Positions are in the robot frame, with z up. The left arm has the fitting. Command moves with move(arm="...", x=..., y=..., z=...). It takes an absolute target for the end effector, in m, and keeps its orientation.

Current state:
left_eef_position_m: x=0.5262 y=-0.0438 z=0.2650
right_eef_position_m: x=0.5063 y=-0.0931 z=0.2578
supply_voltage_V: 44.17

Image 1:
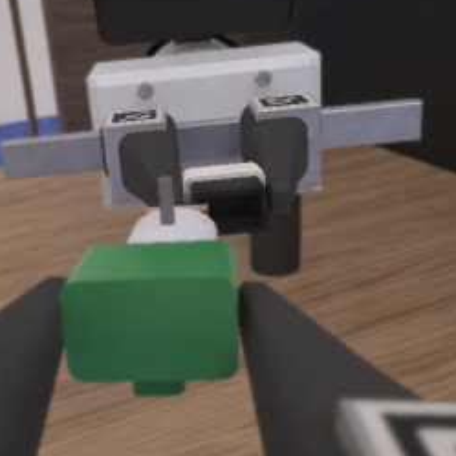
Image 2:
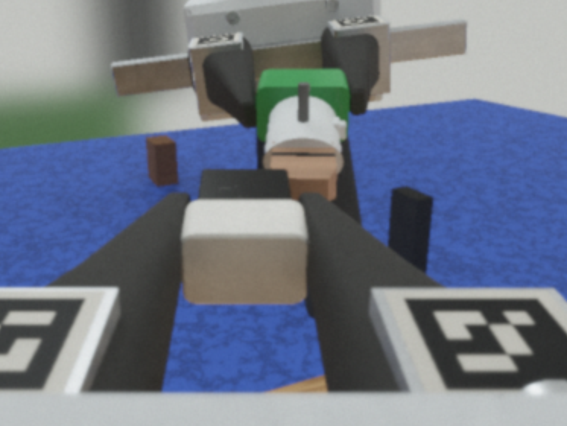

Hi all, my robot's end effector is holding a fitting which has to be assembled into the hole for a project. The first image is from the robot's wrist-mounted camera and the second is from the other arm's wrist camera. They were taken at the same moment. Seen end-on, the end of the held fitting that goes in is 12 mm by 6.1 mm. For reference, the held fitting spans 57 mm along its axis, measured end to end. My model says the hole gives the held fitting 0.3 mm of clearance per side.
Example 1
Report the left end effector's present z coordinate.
0.2650

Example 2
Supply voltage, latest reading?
44.17 V
